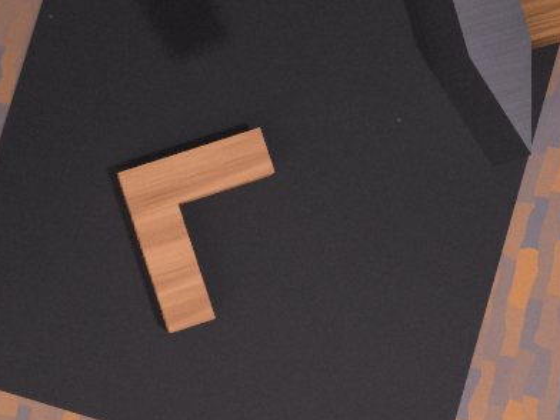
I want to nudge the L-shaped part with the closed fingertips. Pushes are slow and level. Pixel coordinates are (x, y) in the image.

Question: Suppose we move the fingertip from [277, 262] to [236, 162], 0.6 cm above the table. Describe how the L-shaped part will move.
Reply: It slides, and turns counterclockwise by about 20° (seen from above).
